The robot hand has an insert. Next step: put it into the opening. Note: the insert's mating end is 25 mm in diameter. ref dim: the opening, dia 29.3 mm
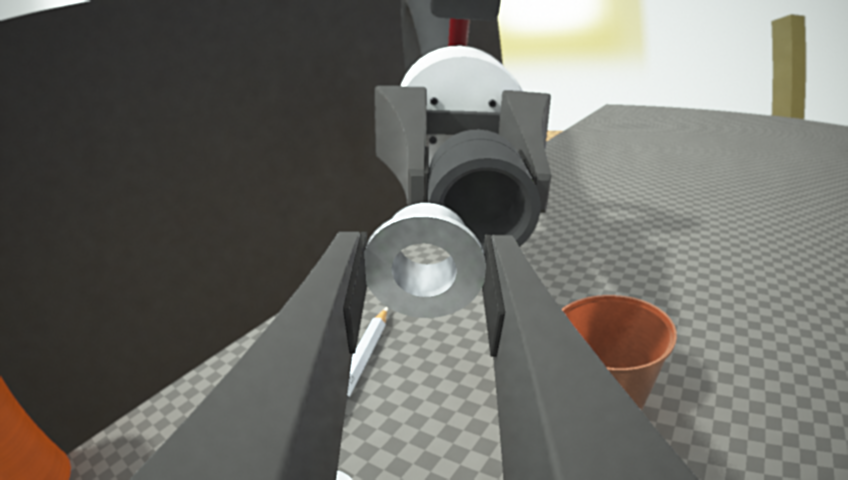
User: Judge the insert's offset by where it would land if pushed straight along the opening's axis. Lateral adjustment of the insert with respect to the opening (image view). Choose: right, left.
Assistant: Right

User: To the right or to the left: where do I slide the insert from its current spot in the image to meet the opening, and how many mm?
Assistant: To the right, 20 mm

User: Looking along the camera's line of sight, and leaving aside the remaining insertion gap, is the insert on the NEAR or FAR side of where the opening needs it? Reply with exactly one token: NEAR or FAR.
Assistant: NEAR

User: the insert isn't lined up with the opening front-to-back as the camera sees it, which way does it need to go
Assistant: back, away from the camera

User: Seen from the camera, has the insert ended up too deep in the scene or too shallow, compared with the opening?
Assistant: Too shallow

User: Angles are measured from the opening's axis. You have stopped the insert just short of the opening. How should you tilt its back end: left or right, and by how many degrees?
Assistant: Right, 2°

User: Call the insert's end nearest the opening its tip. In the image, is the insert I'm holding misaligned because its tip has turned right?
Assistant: Yes
